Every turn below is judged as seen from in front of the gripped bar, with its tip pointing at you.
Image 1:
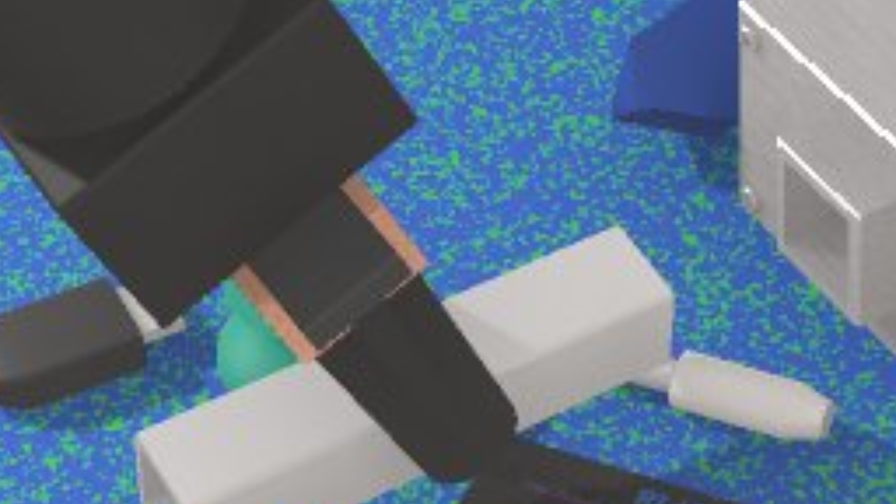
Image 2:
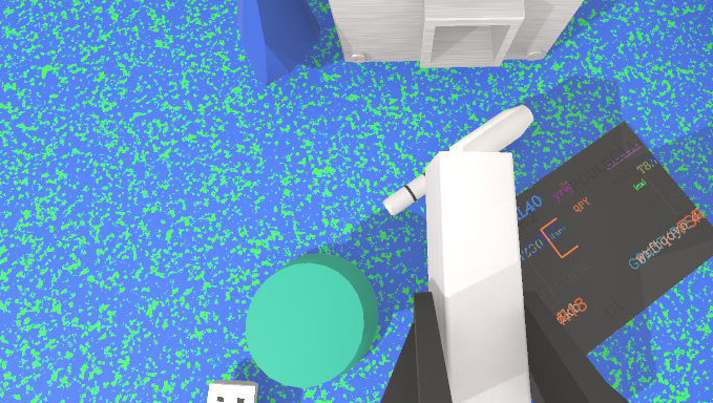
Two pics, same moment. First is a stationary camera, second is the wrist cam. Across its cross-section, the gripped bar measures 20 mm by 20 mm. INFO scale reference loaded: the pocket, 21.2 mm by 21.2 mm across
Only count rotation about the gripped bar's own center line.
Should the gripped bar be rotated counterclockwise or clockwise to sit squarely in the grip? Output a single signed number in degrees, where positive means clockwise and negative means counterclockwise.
+8.3
